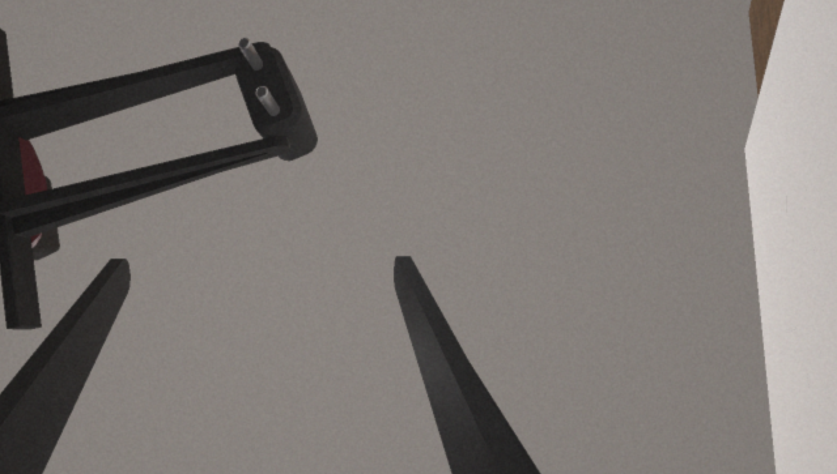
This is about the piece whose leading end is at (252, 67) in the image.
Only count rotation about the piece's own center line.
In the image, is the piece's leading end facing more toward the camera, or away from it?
Toward
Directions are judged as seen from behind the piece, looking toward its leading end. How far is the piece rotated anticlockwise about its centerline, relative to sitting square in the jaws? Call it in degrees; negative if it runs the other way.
-9
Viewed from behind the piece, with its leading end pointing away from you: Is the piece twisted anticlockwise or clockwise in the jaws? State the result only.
Clockwise
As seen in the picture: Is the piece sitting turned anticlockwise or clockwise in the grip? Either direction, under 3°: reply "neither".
Anticlockwise
